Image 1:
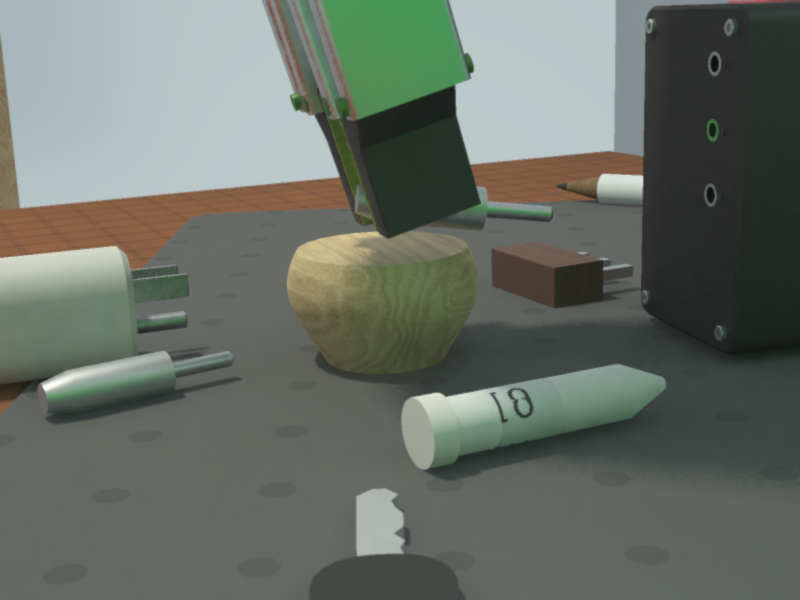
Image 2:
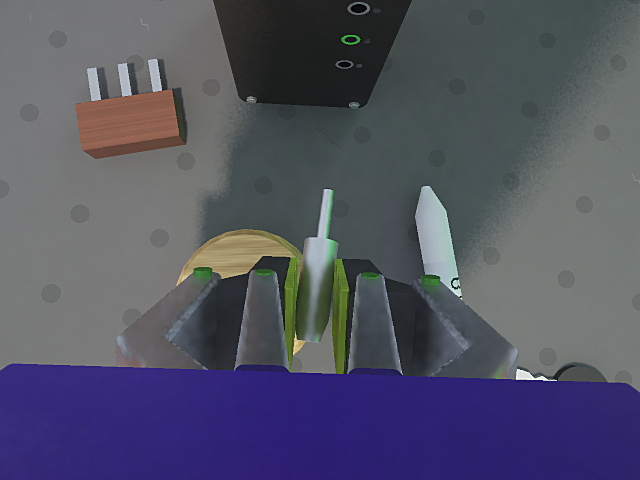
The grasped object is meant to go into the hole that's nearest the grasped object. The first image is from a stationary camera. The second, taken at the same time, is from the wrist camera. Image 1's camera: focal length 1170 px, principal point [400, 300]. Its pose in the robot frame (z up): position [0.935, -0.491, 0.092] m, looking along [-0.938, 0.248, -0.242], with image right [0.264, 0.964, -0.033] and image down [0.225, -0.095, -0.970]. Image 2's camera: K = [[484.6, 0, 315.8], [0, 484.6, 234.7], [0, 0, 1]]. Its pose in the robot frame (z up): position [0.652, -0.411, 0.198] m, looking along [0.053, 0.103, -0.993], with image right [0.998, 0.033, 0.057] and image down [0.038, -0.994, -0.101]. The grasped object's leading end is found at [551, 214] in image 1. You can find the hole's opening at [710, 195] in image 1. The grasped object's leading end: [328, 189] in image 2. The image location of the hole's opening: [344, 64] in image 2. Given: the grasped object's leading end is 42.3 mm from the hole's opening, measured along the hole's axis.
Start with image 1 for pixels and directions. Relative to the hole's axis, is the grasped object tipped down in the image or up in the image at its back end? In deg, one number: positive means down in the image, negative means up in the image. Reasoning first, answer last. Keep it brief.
Tip at [551, 214]
30 mm back along its center line: [434, 205]
If it were straight, that would be at [437, 224]
The difference has a component of 19.0 px up in the image
At about 4.07 px/mm, that's 19.0 / 4.07 = 4.7 mm
Its back end leans asin(4.7 / 30) = 9° that way, so its tip points down in the image
Final answer: -9
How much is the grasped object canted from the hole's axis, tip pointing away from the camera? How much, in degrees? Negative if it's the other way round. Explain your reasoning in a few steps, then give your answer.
Tip at [551, 214]
30 mm back along its center line: [434, 205]
If it were straight, that would be at [437, 224]
The difference has a component of 2.8 px farther from the camera
At about 1.16 px/mm, that's 2.8 / 1.16 = 2.4 mm
Its back end leans asin(2.4 / 30) = 5° that way, so its tip points closer to the camera
Final answer: -5
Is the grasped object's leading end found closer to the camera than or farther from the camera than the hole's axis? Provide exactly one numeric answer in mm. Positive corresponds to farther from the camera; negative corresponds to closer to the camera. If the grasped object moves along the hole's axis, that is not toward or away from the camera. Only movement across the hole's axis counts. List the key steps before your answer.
Image 1: tip at [551, 214], hole at [710, 195]
Image 2: tip at [328, 189], hole at [344, 64]
Let g be the gap along the axis, d the offset away from image 1's camera, and s the offset downward in image 1
s ≈ 1.7 mm
In image 1 it looks 38.9 mm out along the axis: 0.87 g + 0.49 d = 38.9
In image 2 it looks -4.1 mm across the axis (right is positive): -1.0 d + 0.08 s = -4.1
Solving: g = 42.3 mm, d = 4.2 mm
Final answer: 4.2
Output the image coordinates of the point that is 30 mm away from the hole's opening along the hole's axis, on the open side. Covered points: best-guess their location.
[603, 203]
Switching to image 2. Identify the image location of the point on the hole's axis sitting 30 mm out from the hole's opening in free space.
[342, 151]
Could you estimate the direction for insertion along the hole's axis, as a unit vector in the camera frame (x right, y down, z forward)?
[0.03, -0.99, 0.10]
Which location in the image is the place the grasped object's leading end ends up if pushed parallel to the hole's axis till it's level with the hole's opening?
[332, 66]
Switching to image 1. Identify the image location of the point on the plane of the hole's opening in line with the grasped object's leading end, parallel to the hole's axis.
[702, 202]
